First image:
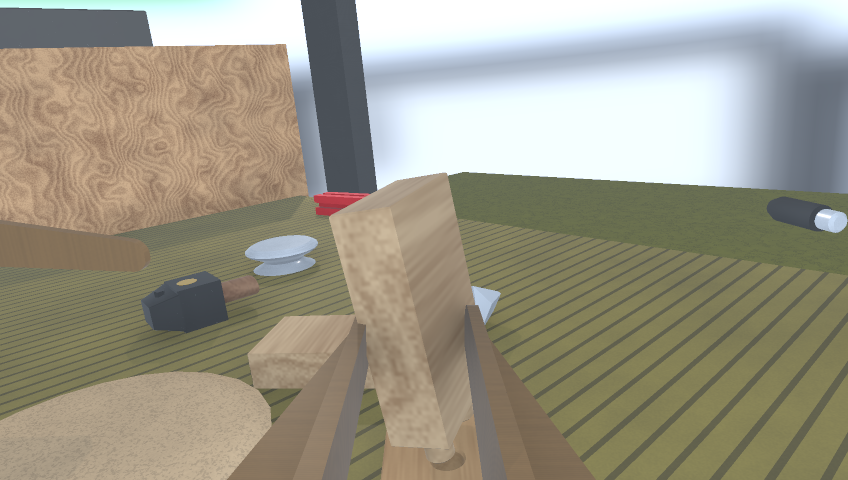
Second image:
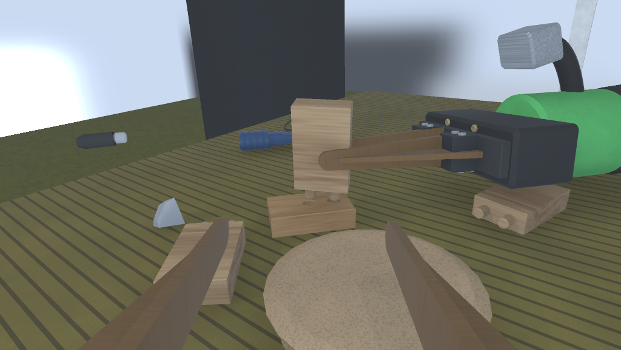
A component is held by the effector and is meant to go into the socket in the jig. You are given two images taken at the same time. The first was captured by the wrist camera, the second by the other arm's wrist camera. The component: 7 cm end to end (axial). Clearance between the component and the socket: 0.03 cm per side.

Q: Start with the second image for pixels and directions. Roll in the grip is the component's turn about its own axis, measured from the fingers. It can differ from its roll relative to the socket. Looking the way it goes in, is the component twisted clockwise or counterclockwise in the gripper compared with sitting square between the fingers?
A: It's twisted clockwise in the gripper.

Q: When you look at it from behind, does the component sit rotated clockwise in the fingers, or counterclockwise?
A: clockwise

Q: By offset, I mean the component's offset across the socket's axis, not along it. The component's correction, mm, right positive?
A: -1.0 mm

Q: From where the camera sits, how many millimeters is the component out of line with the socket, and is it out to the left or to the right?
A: 1.0 mm, to the right

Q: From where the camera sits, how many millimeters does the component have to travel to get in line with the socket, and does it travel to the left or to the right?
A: 1.0 mm, to the left

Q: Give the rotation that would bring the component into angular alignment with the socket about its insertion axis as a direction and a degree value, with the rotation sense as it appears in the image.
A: anticlockwise 21.4 deg

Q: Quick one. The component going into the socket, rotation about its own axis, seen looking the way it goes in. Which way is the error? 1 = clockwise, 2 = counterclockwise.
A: 1

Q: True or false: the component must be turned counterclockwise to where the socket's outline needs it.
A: True

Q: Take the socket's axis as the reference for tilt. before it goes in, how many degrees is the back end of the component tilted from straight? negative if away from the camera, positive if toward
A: +7.2°

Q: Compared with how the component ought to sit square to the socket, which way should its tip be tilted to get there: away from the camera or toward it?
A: Toward it

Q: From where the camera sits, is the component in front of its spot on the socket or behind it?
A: behind

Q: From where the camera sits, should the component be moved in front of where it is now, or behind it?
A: in front

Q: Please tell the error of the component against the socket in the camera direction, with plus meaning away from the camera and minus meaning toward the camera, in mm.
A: +1.8 mm
